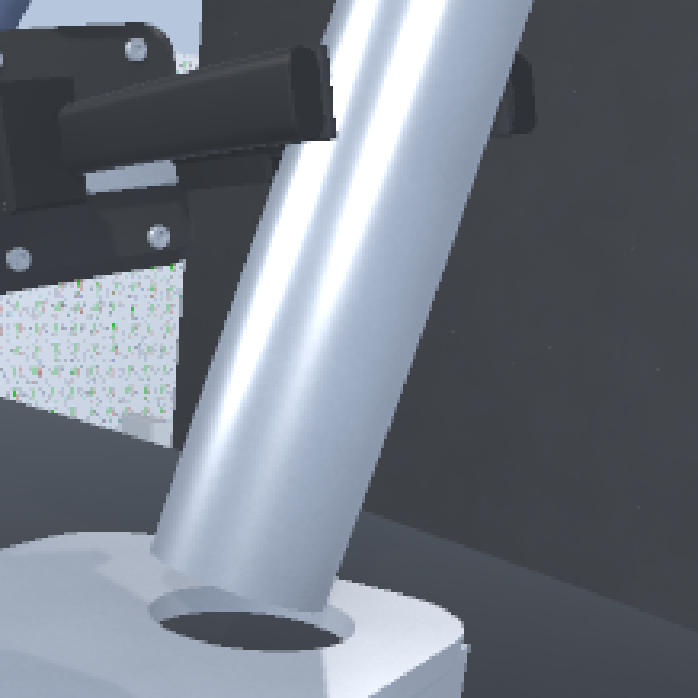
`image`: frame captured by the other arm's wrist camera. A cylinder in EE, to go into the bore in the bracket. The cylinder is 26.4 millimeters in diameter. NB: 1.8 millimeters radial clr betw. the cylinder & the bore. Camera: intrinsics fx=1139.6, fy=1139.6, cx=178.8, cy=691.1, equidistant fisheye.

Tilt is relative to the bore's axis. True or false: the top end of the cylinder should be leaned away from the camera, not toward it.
False
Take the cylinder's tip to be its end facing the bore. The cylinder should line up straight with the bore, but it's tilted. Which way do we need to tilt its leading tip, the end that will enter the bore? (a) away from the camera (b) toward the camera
a
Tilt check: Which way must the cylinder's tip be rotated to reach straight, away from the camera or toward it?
The tip must be rotated 6° away from the camera.
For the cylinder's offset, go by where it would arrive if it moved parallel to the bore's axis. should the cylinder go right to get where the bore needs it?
yes
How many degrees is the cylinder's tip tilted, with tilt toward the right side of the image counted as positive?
-14°
